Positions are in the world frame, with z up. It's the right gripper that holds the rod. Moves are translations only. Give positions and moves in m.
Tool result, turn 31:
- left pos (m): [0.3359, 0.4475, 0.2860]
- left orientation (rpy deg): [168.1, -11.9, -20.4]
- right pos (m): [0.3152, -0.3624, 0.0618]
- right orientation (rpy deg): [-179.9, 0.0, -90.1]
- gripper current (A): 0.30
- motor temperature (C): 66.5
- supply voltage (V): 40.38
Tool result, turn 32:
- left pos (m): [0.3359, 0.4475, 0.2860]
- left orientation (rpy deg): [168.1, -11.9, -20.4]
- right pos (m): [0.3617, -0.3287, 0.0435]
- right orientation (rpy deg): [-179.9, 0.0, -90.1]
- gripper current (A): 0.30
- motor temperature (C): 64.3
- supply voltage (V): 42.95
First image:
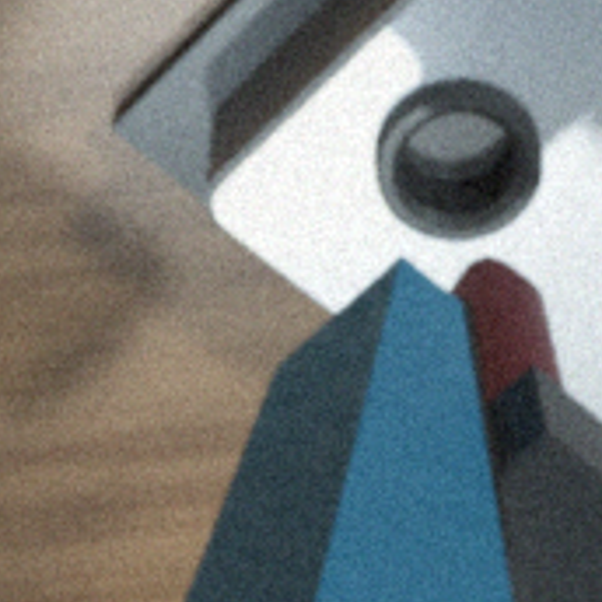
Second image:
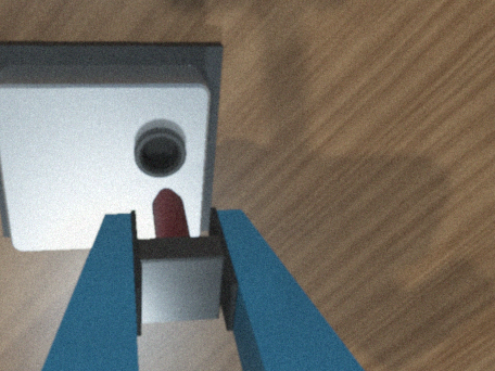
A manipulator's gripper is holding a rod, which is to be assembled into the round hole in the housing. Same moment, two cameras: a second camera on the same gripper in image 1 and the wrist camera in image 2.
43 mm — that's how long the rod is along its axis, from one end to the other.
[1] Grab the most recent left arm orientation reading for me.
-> [168.1, -11.9, -20.4]

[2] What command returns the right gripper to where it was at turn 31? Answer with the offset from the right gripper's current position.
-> [-0.0465, -0.0337, 0.0183]

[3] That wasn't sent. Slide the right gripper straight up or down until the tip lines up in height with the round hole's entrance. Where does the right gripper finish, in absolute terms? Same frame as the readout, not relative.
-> [0.3617, -0.3287, 0.0201]
